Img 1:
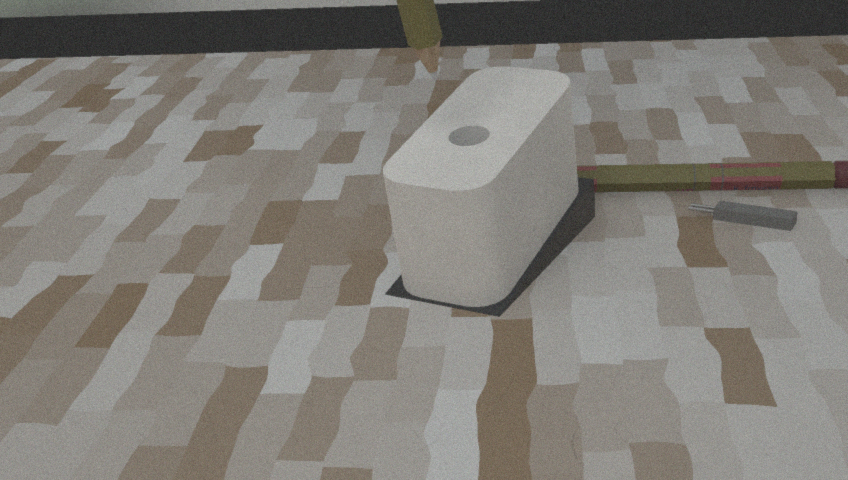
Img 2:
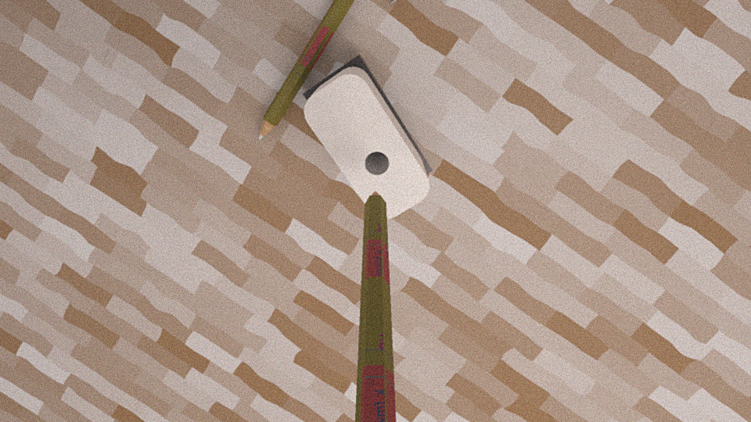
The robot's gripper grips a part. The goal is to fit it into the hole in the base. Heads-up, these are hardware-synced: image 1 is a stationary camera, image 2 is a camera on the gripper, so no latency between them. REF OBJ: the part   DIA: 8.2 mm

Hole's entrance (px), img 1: [469, 135]
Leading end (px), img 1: [435, 79]
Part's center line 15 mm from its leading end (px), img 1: [420, 23]
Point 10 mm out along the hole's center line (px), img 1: [464, 99]
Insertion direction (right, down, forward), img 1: [0.14, 0.83, 0.55]
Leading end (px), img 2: [375, 192]
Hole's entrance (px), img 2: [376, 163]
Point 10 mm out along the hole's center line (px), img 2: [377, 170]
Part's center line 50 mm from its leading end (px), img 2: [375, 261]
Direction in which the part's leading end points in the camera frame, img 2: [0.00, -0.46, 0.89]
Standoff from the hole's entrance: 0.0175 m
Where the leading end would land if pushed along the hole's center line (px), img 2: [375, 178]
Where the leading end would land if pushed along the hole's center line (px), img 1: [444, 144]

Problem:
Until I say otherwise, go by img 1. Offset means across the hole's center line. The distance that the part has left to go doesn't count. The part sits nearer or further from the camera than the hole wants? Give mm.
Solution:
Nearer, 2.5 mm.

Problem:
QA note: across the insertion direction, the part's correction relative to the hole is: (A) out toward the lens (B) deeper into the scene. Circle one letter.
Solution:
B

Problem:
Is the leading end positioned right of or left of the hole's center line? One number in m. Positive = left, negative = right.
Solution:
0.0062

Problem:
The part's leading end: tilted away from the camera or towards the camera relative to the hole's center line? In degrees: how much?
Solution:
Away, 3°

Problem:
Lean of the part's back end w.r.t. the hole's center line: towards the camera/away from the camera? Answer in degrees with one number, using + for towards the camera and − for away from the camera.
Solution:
3

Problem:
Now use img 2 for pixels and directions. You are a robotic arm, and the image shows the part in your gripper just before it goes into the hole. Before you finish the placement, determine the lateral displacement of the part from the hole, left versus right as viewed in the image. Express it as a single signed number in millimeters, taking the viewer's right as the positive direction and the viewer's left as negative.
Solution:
-0.6 mm

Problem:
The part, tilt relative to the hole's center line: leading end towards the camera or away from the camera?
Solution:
Towards
